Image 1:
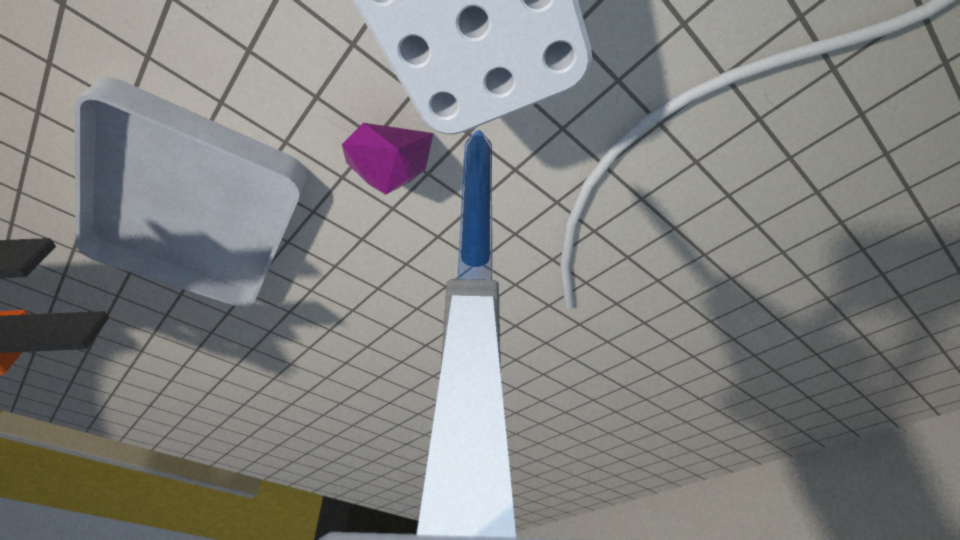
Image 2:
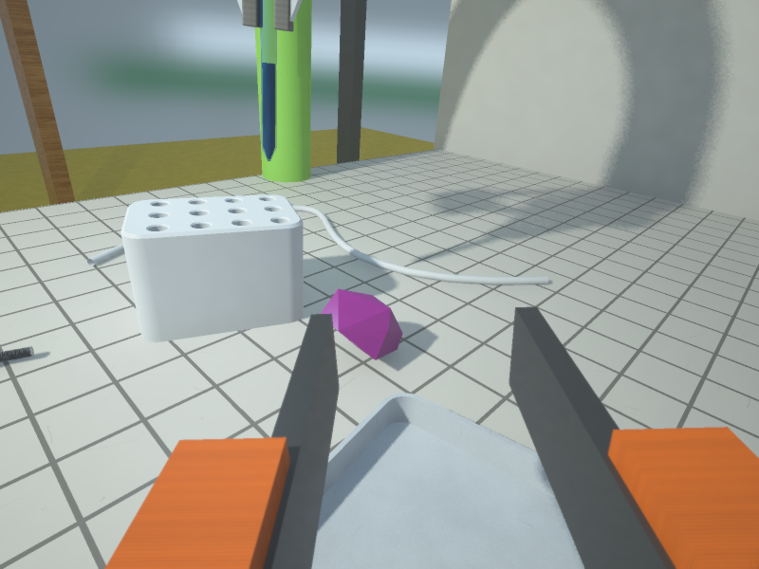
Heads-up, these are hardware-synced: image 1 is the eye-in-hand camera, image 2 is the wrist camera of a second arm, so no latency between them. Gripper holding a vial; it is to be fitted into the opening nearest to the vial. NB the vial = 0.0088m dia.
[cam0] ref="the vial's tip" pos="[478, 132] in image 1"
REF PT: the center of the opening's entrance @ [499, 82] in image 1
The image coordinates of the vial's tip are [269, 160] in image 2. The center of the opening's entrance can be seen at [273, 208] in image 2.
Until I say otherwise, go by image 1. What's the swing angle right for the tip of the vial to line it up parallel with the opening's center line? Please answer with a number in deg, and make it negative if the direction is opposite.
0
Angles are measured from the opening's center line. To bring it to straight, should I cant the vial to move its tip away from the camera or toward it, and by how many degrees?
Tip away from the camera, 2°
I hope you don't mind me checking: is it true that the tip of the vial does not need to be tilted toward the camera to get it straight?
Yes
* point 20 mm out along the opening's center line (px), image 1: [500, 110]
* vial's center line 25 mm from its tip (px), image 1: [477, 182]
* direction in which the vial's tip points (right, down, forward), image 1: [0.03, -0.77, 0.64]
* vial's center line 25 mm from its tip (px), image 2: [268, 118]
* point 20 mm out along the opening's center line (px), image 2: [272, 178]
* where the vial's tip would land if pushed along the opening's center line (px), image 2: [271, 212]
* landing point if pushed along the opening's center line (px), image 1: [479, 83]
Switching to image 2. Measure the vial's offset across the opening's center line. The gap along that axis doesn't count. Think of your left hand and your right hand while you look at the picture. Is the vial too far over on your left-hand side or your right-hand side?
It's too far over on the left-hand side.
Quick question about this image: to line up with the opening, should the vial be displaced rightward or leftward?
It should be displaced rightward.
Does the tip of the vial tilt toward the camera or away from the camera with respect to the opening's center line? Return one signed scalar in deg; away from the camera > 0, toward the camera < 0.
1
